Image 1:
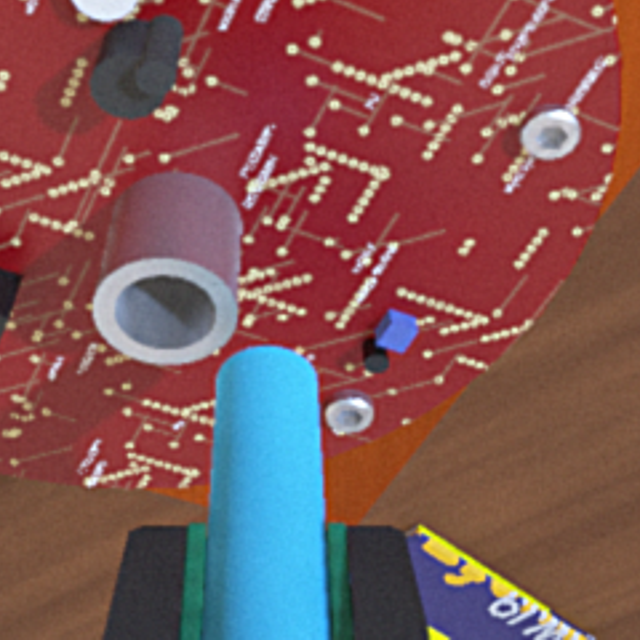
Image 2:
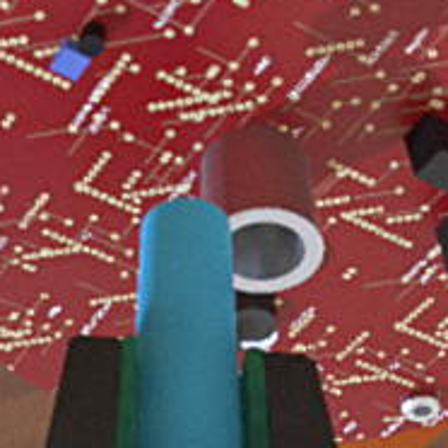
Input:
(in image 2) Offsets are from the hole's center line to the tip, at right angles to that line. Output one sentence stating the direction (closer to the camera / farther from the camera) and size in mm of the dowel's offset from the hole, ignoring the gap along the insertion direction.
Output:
The dowel is 7.6 mm closer to the camera.

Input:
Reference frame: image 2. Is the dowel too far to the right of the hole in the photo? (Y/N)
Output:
N
